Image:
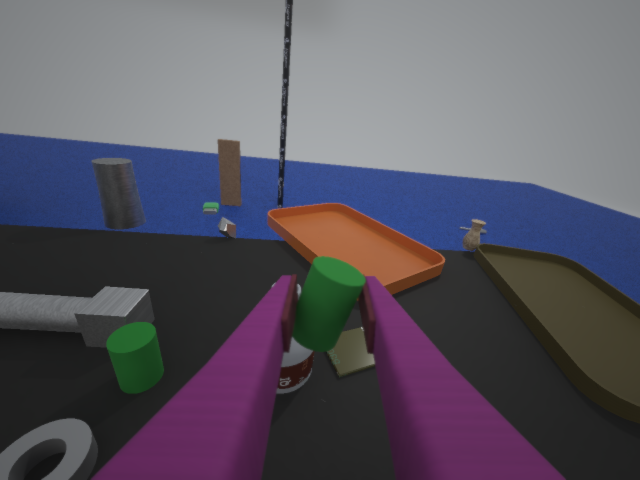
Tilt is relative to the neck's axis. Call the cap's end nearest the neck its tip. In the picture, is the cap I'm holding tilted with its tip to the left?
Yes

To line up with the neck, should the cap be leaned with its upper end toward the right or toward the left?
Its upper end should be leaned toward the left.

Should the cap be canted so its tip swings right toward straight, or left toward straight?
Right

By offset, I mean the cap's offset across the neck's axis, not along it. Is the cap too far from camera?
No

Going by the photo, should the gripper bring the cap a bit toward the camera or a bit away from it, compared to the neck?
A bit away from the camera, 35 mm.

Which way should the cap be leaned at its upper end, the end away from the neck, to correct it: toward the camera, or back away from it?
Toward the camera

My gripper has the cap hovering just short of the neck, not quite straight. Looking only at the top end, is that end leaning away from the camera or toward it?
Away from the camera.

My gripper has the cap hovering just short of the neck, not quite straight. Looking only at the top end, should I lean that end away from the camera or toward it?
Toward the camera.

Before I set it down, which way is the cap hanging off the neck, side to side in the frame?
Right

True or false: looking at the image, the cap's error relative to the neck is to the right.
True

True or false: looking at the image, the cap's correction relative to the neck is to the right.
False
